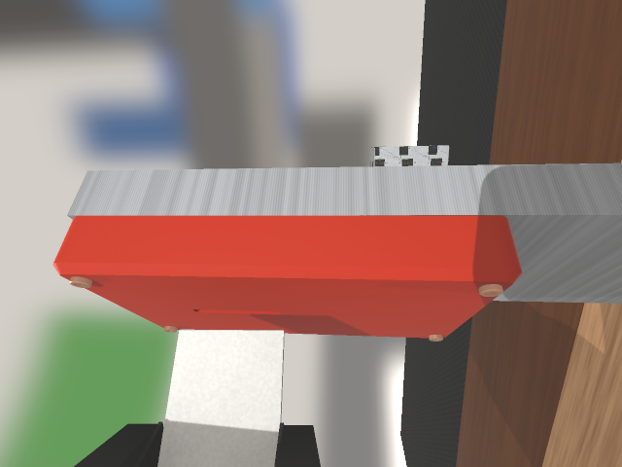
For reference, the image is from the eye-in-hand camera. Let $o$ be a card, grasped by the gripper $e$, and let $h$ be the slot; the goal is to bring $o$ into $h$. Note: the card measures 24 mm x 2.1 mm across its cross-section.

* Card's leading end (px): (232, 330)
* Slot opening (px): (236, 312)
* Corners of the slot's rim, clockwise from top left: (192, 309), (278, 311), (280, 314), (196, 312)
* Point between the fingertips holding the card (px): (222, 435)
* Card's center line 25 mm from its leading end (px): (220, 458)
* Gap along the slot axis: 8.5 mm
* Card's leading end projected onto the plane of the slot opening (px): (238, 294)
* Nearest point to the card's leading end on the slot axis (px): (231, 342)
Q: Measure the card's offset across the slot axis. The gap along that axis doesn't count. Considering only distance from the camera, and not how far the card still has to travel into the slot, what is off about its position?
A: It is too close to the camera
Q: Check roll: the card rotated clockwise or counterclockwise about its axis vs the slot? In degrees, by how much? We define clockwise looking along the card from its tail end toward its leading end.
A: Clockwise, 3.8°
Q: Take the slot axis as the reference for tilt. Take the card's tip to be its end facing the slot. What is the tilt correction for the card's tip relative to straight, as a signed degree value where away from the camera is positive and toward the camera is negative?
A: +4.2°
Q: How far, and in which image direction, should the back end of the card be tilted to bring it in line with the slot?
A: 3.6° to the left
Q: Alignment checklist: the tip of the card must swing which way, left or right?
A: right
